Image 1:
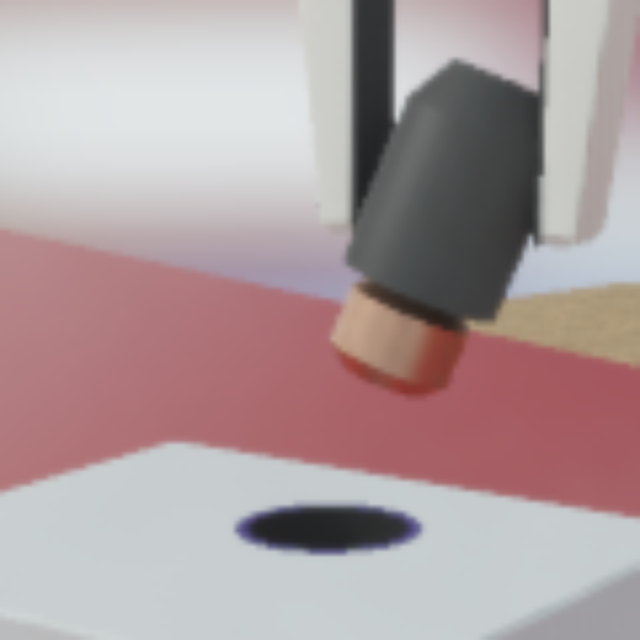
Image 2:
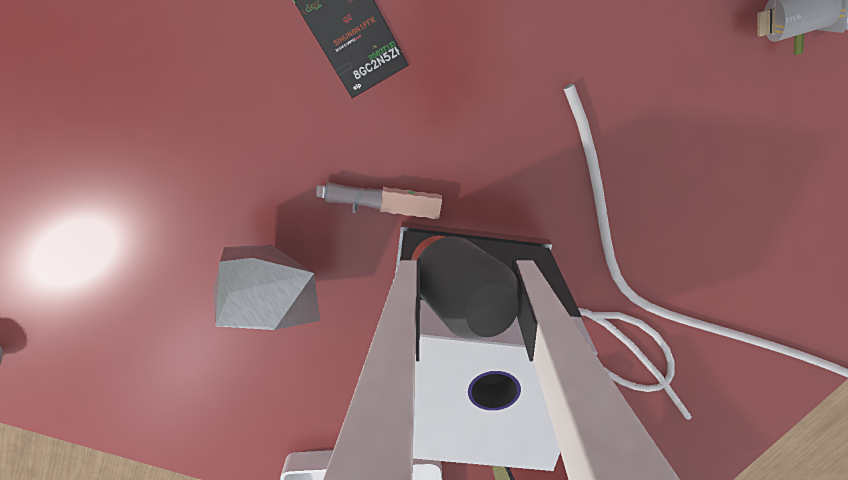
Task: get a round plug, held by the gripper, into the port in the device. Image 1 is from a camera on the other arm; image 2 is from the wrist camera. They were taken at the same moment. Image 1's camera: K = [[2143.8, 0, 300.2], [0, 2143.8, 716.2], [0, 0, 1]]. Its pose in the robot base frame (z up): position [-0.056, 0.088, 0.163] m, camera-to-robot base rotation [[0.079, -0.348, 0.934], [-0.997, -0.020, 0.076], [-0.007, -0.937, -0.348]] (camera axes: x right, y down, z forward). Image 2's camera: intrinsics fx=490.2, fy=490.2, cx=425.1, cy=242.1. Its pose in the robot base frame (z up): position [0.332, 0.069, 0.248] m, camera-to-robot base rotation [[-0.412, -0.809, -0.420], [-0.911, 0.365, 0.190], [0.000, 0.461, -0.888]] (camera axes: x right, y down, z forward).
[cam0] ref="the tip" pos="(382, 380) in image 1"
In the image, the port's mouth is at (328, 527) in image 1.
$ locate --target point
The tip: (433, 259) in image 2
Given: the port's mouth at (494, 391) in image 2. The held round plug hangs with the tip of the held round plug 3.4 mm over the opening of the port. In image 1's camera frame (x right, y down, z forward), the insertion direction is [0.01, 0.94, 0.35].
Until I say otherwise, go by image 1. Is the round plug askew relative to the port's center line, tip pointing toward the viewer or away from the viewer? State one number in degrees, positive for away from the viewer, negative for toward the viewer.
-1

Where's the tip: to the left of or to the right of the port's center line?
Right

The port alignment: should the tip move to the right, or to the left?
Left

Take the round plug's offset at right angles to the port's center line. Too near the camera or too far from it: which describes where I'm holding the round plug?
Too far from it.

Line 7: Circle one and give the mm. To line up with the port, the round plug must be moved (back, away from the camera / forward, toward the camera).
Forward, toward the camera, 69.0 mm

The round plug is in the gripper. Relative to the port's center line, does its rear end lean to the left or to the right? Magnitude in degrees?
22° right

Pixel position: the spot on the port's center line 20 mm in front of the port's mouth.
(328, 357)

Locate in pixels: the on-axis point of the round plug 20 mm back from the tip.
(435, 251)

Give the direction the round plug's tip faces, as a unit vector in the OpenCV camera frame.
[-0.37, 0.87, 0.32]

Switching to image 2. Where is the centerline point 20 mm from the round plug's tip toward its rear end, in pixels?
(455, 278)

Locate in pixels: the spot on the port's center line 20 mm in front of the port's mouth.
(500, 429)

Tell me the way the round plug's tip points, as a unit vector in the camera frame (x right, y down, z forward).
[-0.32, -0.26, 0.91]

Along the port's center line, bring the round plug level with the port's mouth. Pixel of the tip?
(433, 254)

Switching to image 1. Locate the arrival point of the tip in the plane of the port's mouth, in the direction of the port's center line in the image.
(382, 402)

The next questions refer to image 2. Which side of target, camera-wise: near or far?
Near.

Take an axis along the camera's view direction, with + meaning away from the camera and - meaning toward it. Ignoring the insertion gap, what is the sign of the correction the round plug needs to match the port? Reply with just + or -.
+

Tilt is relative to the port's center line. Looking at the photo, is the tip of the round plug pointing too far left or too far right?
It's pointing too far left.

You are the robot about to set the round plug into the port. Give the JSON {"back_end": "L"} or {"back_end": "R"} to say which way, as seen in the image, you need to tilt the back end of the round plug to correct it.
{"back_end": "L"}
